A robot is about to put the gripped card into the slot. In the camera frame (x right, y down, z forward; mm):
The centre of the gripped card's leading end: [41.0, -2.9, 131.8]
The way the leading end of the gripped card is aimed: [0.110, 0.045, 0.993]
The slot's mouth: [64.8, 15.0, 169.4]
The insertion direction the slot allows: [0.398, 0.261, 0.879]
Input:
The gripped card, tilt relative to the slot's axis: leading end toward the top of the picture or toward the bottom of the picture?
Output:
Up
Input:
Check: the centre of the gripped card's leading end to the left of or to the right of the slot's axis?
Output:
Left
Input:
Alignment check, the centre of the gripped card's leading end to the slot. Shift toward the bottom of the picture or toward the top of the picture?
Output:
Down
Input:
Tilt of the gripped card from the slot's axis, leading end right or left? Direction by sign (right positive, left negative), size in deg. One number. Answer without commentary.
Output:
-16
